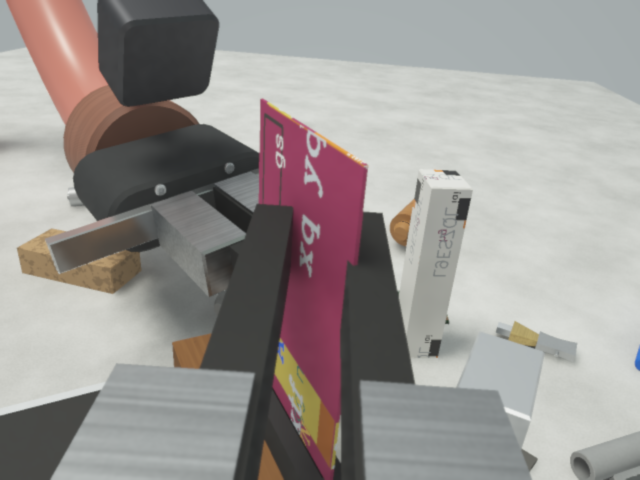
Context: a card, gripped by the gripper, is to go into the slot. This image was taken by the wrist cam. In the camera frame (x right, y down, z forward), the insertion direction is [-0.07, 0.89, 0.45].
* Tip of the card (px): [289, 413]
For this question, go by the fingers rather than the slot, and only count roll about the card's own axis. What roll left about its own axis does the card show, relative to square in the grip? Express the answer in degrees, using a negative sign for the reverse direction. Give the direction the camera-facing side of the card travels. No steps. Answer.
-28
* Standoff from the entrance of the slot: 0.000 m
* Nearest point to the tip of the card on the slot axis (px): [284, 405]
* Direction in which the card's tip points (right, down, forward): [-0.07, 0.89, 0.45]
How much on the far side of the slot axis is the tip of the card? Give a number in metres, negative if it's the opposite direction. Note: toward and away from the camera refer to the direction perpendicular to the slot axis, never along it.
-0.003
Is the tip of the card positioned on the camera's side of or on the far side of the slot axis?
Camera's side
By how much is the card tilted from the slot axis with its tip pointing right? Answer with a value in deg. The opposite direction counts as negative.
0
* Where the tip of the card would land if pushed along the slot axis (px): [288, 414]
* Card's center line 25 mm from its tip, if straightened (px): [292, 345]
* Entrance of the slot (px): [284, 405]
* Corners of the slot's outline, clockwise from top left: [252, 353], [256, 352], [325, 473], [320, 475]
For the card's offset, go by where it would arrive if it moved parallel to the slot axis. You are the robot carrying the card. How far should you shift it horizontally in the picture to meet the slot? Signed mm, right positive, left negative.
-2 mm
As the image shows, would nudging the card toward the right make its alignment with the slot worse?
Yes
